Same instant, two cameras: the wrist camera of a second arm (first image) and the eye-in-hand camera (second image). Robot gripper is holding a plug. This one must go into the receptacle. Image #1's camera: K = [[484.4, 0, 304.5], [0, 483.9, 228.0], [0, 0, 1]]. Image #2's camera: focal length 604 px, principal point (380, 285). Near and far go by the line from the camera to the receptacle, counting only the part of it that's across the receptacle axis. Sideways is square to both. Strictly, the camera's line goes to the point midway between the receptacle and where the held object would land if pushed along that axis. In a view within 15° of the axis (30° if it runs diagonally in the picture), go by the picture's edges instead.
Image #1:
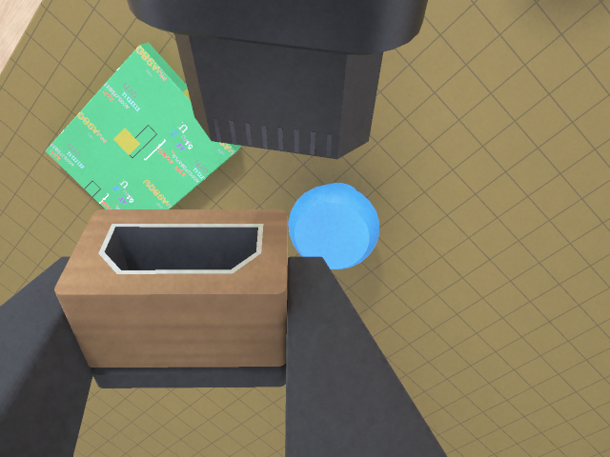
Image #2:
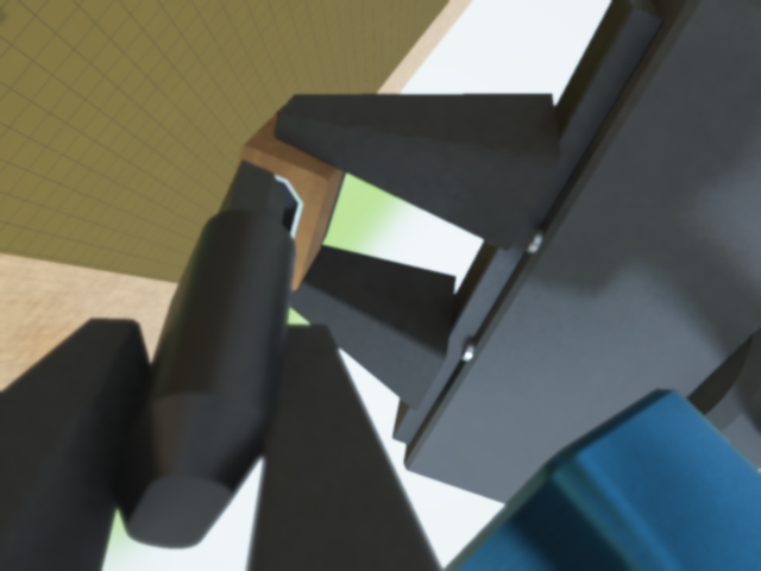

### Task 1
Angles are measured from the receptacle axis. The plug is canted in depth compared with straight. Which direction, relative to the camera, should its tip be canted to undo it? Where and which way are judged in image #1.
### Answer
Toward the camera
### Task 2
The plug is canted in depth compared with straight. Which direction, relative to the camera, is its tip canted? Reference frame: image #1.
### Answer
Away from the camera
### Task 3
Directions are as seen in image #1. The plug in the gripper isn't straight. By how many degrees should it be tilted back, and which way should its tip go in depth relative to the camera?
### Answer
16°, tip toward the camera
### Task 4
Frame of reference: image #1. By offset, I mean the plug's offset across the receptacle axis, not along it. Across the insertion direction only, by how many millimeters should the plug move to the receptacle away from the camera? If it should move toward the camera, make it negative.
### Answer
+3.0 mm
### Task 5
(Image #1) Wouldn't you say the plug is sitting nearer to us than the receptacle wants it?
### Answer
Yes
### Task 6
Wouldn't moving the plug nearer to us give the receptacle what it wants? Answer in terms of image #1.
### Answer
No
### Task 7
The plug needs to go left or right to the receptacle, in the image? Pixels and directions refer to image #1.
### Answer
Left
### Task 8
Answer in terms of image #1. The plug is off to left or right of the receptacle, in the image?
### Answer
Right
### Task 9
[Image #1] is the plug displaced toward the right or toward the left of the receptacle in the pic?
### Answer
toward the right
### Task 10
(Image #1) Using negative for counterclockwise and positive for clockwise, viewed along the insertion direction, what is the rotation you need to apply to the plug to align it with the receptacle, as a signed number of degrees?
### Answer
-12°
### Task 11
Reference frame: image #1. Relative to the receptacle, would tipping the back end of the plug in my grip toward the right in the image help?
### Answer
Yes
